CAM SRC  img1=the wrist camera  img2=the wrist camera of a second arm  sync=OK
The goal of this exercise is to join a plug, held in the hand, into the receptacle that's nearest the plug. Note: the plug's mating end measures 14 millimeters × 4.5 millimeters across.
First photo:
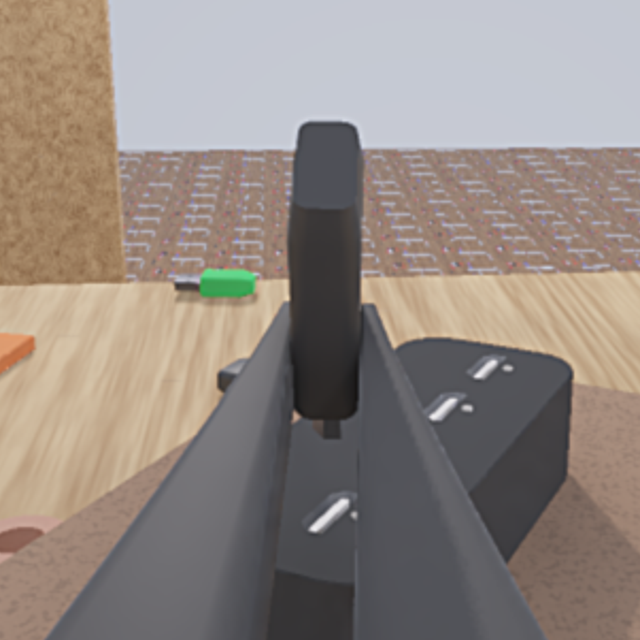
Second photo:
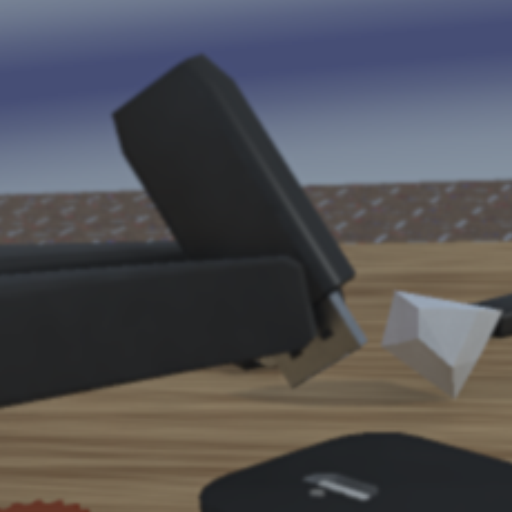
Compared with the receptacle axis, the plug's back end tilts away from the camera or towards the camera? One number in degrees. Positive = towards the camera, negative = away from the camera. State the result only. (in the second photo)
-13
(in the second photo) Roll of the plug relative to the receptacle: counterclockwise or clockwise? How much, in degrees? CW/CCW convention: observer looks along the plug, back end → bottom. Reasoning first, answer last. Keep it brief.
Across its bottom, its midline runs from (298, 384) to (367, 342)
Matched to the receptacle, that would run from (310, 376) to (355, 351)
So it's rolled about 26° counterclockwise
Answer: 26° counterclockwise
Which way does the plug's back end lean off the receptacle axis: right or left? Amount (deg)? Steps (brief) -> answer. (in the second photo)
Bottom at (332, 364)
30 mm back along its center line: (226, 194)
If it were straight, that would be at (313, 166)
The difference has a component of 90.8 px left
At about 6.68 px/mm, that's 90.8 / 6.68 = 13.6 mm
Its back end leans asin(13.6 / 30) = 27° that way, so its bottom points right
Answer: 27° left
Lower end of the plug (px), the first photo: (328, 404)
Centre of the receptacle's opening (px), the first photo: (329, 510)
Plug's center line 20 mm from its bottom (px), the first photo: (327, 320)
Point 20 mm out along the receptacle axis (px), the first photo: (328, 396)
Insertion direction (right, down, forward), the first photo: [-0.02, 0.95, 0.30]
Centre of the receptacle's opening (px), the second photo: (344, 484)
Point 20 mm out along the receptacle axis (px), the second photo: (331, 355)
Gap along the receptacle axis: 18.7 mm
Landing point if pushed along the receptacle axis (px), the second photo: (344, 484)
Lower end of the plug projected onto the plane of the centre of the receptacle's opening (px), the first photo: (329, 510)
